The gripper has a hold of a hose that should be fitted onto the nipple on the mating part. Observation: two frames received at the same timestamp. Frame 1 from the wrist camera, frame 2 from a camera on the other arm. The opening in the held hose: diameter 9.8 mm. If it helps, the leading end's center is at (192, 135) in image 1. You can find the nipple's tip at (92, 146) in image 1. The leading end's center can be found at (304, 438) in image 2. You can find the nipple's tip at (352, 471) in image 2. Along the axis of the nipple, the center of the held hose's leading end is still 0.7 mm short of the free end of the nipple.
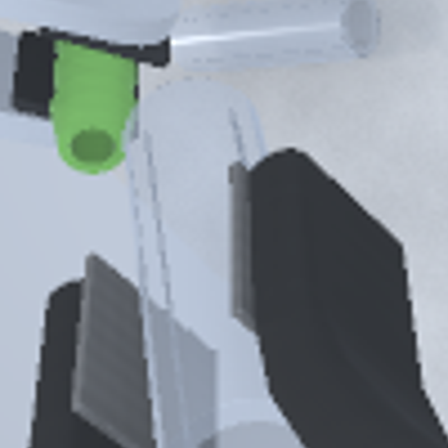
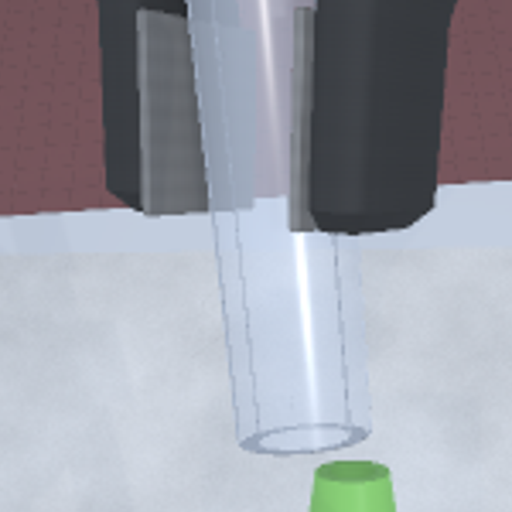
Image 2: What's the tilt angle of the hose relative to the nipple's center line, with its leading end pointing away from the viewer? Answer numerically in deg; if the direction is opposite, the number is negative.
-3

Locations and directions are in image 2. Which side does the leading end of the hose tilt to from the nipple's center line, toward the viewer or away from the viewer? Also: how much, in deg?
3° toward

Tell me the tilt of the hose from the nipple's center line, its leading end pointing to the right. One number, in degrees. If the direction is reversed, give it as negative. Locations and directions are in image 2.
4

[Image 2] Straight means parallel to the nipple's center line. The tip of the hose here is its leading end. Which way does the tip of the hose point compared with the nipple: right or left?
Right

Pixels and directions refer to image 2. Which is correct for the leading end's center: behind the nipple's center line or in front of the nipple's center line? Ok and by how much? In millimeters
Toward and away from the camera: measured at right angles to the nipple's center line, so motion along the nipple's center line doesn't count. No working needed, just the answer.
9 mm behind

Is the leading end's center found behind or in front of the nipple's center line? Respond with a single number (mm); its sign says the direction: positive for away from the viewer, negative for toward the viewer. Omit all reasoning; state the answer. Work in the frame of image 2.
9
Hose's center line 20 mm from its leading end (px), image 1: (214, 258)
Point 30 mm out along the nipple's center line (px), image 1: (86, 358)
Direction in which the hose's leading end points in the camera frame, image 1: [-0.11, -0.49, 0.86]
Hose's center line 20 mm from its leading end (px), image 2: (287, 243)
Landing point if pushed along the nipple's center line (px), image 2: (305, 445)
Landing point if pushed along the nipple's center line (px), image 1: (192, 131)
